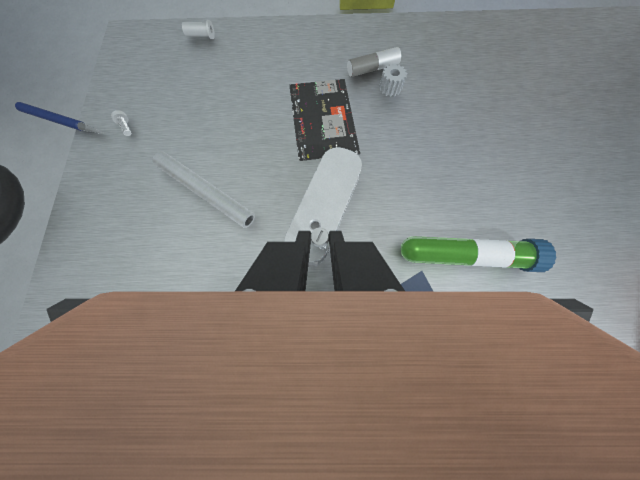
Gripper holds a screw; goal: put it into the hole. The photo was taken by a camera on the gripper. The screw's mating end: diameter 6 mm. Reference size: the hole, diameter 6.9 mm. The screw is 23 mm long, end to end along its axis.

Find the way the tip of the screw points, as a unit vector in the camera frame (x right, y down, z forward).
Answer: [0.09, 0.26, 0.96]
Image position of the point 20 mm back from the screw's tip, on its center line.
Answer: (319, 237)
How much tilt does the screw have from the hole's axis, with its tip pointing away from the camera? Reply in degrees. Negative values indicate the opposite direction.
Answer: 2
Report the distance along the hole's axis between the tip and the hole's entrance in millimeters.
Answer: 5 mm
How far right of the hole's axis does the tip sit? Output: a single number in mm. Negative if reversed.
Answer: 5
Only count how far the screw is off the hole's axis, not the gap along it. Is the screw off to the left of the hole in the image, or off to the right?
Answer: It's off to the right.
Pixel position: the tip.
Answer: (322, 245)
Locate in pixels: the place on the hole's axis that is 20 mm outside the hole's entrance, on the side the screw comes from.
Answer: (314, 213)
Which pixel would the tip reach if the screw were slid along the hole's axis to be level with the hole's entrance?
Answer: (322, 247)
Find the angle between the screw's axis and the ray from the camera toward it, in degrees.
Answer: 15°
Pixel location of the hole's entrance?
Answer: (315, 224)
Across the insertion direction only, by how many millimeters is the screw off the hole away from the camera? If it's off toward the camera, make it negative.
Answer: -17 mm
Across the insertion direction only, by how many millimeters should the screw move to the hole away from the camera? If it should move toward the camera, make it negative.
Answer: +17 mm
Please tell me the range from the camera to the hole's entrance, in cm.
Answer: 18.4 cm
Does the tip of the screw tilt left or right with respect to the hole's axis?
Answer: Right
